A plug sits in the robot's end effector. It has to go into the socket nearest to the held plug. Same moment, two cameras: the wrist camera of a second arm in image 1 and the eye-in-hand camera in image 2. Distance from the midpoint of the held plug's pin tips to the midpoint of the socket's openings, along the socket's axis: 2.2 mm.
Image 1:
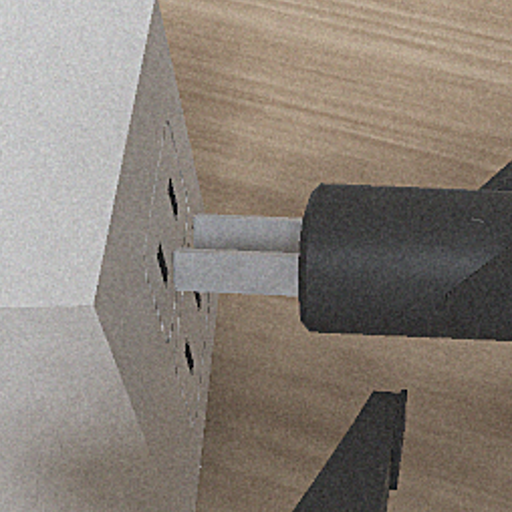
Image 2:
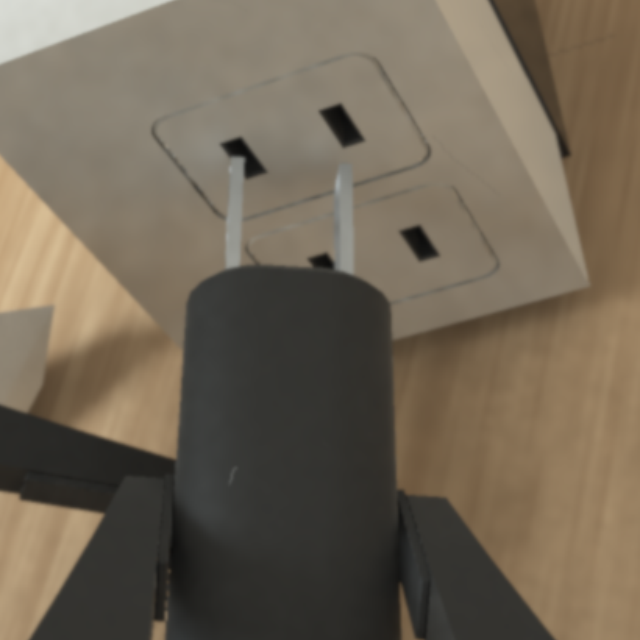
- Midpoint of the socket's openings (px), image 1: [168, 231]
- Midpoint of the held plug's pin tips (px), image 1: [184, 250]
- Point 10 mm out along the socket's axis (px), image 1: [234, 229]
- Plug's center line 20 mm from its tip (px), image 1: [314, 256]
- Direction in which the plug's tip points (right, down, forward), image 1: [-1.00, -0.04, 0.02]
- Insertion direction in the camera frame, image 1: [-1.00, 0.02, -0.03]
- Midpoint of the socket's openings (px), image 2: [292, 142]
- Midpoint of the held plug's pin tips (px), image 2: [289, 174]
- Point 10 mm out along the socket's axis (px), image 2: [298, 209]
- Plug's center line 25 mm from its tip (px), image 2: [286, 357]
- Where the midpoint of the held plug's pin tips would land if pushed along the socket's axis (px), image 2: [288, 159]
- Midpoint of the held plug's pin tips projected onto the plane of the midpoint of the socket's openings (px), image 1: [169, 251]
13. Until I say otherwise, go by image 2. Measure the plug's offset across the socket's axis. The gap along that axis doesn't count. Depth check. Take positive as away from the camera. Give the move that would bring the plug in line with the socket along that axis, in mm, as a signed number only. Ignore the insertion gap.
-3
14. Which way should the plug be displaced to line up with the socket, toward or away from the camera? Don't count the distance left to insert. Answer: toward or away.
toward
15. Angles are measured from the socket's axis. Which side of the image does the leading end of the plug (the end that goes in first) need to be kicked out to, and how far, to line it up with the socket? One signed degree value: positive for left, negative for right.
4°
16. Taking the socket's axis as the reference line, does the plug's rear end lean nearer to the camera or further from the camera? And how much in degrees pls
Further, 2 degrees
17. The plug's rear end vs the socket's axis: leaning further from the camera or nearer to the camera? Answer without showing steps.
Further
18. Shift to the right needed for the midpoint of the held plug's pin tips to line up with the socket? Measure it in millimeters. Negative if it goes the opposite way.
1
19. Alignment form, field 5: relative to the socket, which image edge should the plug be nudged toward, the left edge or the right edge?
Right edge
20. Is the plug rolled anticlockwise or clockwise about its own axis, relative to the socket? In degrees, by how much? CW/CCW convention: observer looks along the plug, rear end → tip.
Clockwise, 28 degrees
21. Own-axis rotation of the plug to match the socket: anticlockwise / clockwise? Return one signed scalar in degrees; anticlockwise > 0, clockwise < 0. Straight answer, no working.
28
